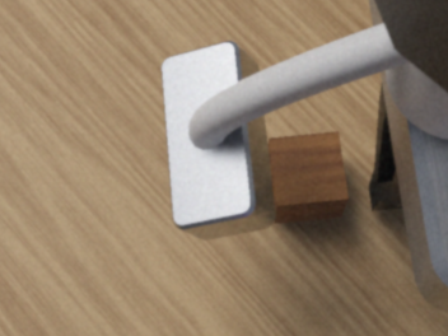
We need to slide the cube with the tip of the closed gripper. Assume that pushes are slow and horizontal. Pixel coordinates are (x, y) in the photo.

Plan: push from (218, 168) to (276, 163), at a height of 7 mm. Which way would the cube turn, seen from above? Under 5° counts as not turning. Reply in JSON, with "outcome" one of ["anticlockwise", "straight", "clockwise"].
{"outcome": "clockwise"}

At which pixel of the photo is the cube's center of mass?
(305, 178)
